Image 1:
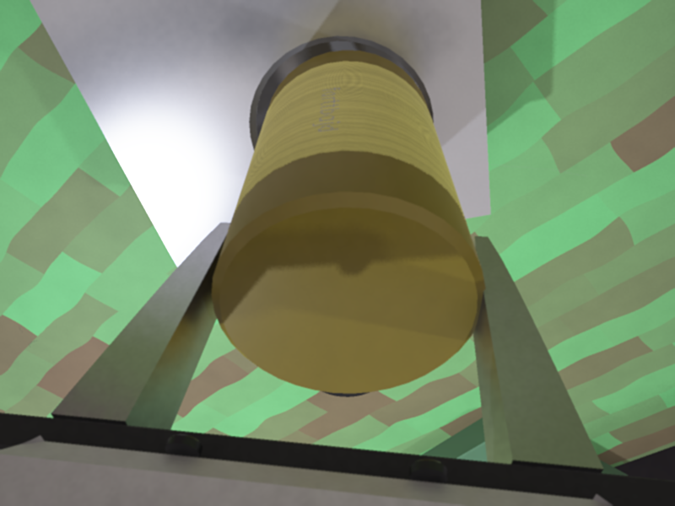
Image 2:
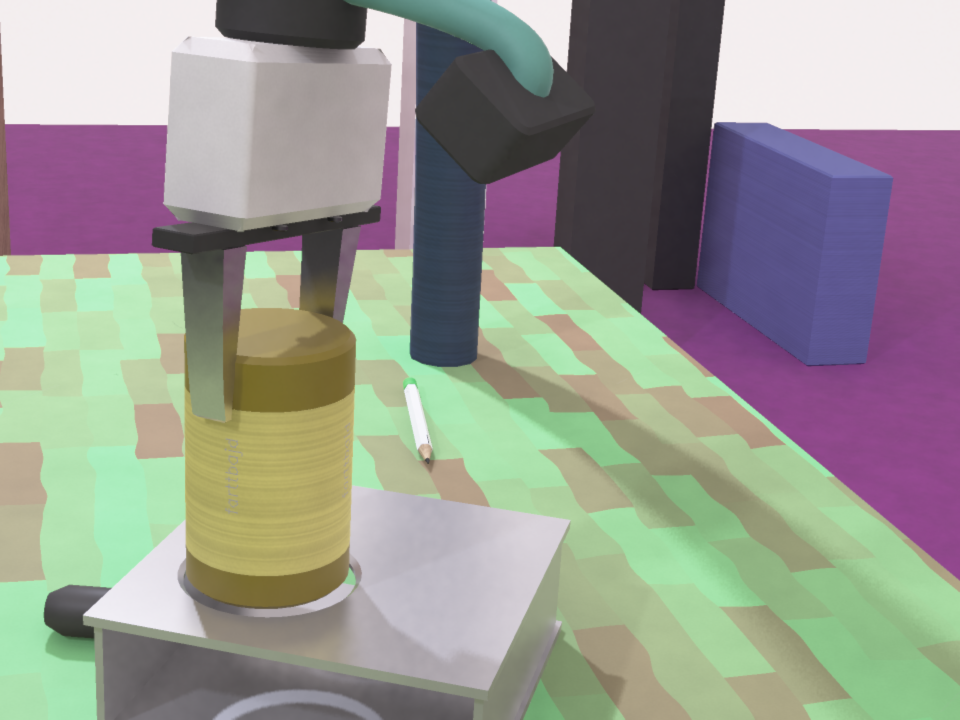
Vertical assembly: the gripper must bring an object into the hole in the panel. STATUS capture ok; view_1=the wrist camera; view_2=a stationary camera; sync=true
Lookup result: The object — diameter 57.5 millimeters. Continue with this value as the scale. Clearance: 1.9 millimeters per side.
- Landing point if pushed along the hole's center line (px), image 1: (347, 131)
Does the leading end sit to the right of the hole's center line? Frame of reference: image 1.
Yes
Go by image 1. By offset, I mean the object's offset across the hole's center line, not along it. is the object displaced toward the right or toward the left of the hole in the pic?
toward the right
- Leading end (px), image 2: (267, 572)
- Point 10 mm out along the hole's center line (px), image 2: (270, 547)
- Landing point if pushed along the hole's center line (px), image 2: (267, 575)
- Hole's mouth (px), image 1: (341, 133)
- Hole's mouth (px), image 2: (270, 572)
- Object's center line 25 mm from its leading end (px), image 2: (268, 508)
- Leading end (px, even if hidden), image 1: (347, 132)
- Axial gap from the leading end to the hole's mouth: 1.0 mm
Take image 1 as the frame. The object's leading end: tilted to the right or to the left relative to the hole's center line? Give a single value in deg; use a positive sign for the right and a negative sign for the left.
0.0
